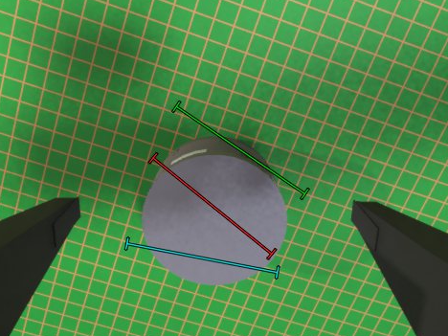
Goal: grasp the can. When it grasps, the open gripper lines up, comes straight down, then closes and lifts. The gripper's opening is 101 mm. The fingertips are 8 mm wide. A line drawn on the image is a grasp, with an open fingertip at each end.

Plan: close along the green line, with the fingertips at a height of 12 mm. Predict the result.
It slips out as the fingers close.
